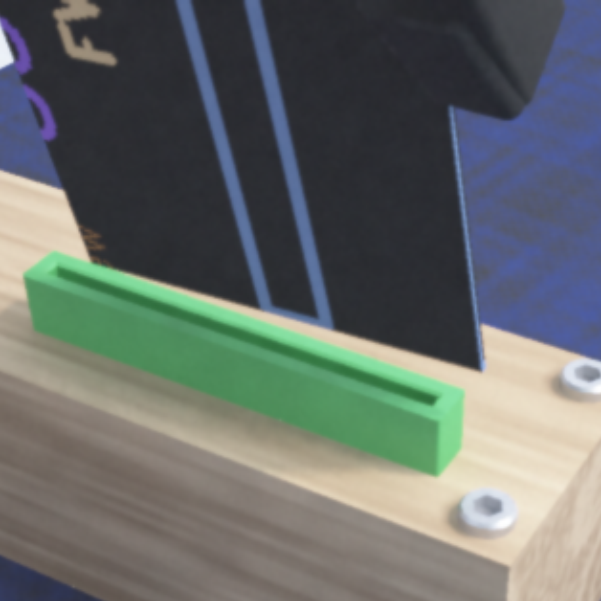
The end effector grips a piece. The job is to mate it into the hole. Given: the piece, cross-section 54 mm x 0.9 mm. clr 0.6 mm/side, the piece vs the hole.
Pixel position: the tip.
x=276, y=313

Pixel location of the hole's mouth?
x=232, y=329

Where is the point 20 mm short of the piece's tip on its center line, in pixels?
x=239, y=172

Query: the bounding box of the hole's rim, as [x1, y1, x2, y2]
[48, 263, 437, 403]

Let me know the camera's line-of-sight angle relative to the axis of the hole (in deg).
55

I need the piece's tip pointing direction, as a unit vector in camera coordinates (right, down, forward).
[0.15, 0.62, 0.77]

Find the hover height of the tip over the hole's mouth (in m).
0.005

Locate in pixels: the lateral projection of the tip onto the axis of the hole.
x=229, y=297

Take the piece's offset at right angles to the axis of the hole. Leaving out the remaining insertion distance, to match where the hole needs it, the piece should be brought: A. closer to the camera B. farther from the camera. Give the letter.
B

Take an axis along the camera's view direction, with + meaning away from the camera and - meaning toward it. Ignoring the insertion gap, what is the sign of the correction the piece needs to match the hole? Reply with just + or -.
+

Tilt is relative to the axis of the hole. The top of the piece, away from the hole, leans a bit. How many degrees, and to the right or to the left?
9° to the left

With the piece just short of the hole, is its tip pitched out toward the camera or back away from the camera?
Back away from the camera

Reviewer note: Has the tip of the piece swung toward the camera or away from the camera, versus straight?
The tip has swung 6° away from the camera.

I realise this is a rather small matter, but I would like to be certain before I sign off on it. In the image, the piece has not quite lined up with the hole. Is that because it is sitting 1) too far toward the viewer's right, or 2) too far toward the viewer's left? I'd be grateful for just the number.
1

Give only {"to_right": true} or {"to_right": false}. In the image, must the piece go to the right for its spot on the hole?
{"to_right": false}

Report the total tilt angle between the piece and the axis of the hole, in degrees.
11
